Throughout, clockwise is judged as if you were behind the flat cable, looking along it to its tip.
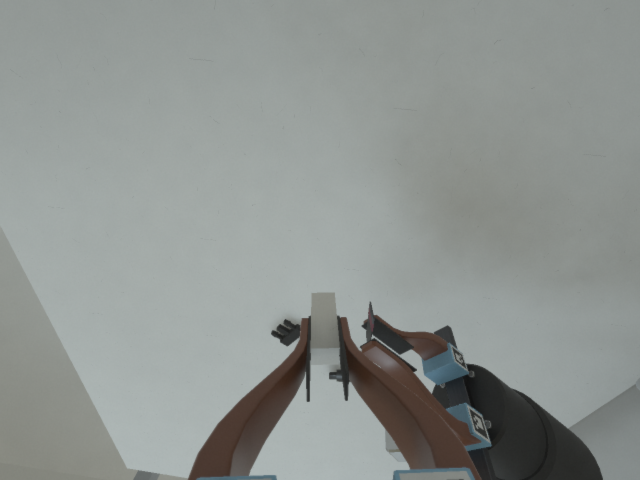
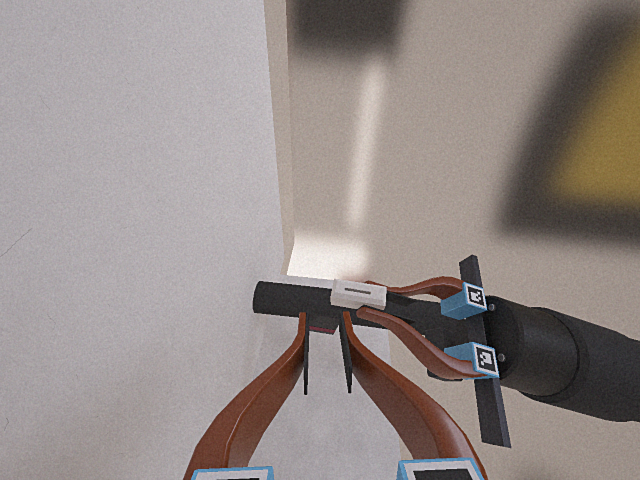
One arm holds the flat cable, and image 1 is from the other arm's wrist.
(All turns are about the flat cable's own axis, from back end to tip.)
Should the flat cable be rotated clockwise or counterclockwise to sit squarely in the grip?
Counterclockwise
